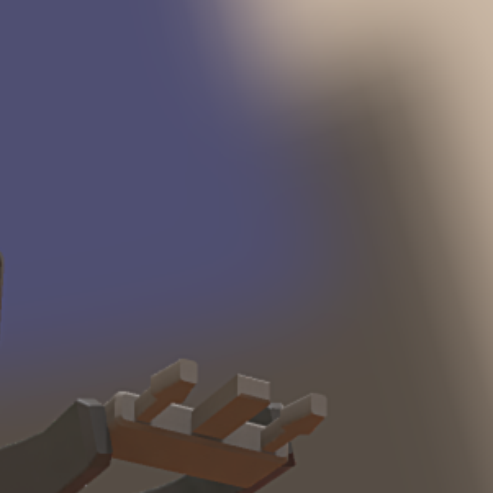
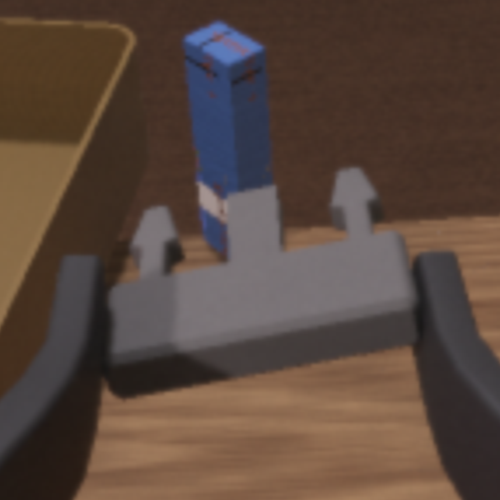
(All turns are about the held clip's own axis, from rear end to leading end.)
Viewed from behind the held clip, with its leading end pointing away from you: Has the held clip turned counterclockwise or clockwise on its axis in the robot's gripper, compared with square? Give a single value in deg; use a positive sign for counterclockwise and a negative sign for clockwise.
13
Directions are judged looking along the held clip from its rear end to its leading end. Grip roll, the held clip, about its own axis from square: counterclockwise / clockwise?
Counterclockwise
